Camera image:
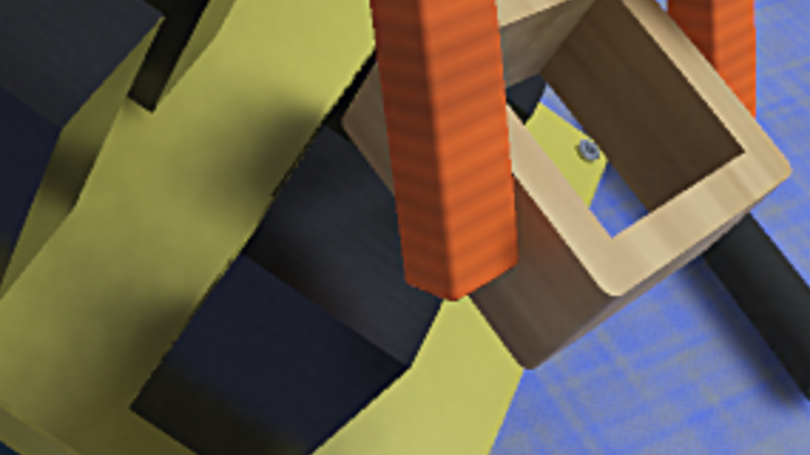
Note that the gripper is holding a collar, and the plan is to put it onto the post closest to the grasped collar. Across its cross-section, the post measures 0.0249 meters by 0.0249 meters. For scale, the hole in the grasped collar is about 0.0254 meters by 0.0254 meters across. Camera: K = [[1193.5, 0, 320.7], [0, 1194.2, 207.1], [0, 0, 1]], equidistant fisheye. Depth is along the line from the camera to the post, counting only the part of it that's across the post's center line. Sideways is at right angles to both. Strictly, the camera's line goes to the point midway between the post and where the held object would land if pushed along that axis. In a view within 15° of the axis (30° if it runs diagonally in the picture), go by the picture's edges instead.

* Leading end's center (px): (534, 186)
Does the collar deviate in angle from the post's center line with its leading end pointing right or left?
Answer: Right
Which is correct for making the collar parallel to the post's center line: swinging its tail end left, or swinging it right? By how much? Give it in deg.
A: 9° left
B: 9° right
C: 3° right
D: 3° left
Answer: C
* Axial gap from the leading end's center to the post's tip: 19.6 mm
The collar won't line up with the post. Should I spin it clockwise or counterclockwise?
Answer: Spin it 27° counterclockwise.
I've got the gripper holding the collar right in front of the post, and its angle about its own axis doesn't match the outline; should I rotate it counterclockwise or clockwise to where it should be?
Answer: Rotate it 27° counterclockwise.
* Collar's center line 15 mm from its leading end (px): (597, 114)
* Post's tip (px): (365, 241)
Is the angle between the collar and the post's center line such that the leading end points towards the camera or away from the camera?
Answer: Away
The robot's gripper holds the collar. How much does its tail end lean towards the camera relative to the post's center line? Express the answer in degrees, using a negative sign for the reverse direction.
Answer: +4
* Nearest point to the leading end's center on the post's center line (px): (438, 157)
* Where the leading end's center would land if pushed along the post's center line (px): (455, 264)
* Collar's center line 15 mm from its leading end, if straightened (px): (605, 114)
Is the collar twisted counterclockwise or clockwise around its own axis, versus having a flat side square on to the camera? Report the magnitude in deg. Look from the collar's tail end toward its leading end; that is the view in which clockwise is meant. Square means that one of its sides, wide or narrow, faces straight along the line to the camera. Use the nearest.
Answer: Clockwise, 14°
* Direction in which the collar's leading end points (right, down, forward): [-0.32, 0.50, 0.80]
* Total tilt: 5°
